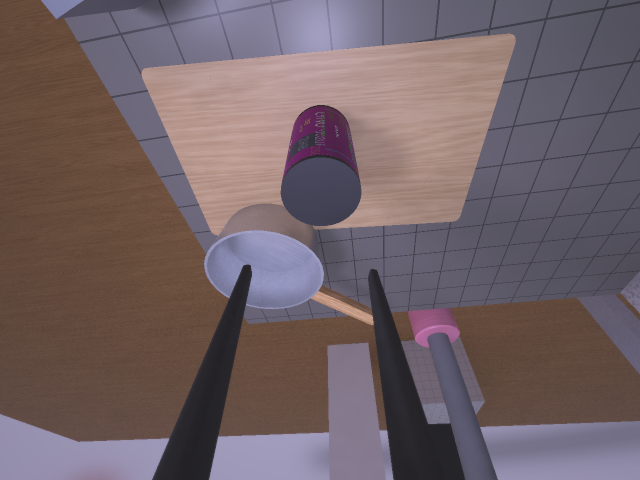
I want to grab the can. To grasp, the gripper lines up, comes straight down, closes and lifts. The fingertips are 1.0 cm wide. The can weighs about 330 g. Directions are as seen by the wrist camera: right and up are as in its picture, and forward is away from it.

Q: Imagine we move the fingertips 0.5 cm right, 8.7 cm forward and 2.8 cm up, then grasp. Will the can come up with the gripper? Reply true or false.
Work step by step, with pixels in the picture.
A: Open fingertips: [281, 226] and [357, 229]
Their height above the table: 12.7 cm
Way in: clear.
Between the pads: nothing. They close 0.5 cm short of it.
Answer: false
